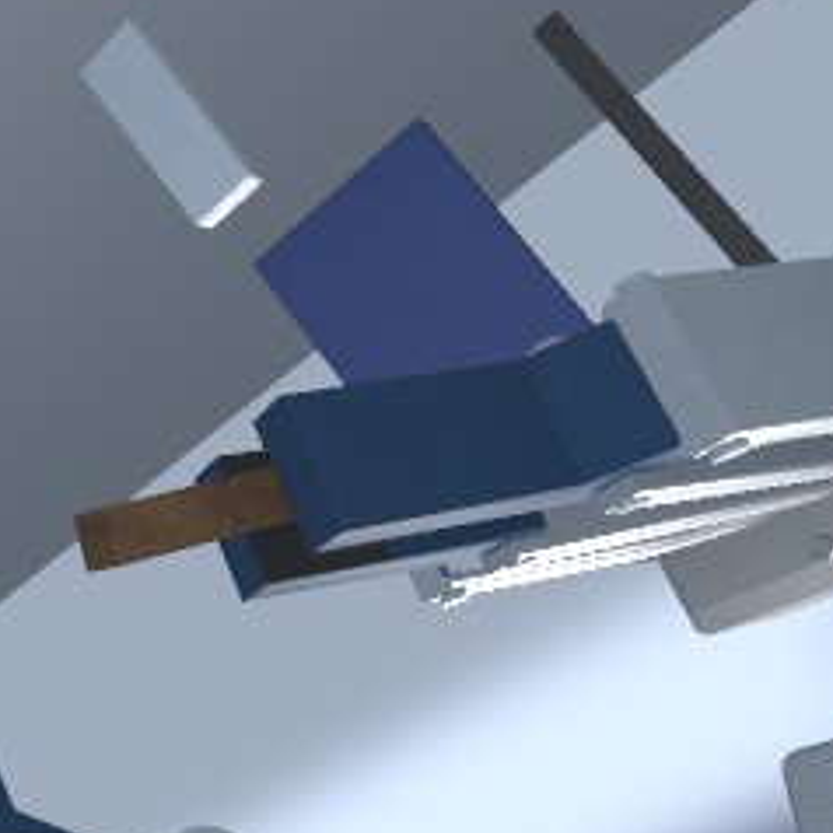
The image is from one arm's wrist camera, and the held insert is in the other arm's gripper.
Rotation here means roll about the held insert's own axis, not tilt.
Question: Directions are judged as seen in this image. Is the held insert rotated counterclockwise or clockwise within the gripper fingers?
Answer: Clockwise
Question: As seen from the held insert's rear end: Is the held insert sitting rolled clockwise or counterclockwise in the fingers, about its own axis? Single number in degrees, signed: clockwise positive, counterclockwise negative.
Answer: -18
